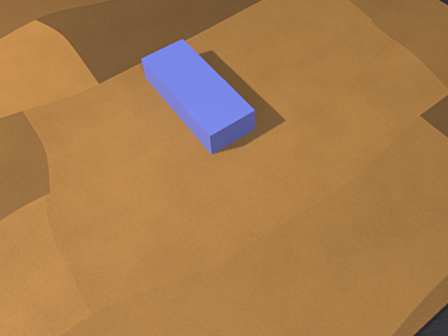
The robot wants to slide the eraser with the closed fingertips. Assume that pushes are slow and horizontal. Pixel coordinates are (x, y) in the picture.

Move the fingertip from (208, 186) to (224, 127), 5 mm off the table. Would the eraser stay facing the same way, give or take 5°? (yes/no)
no
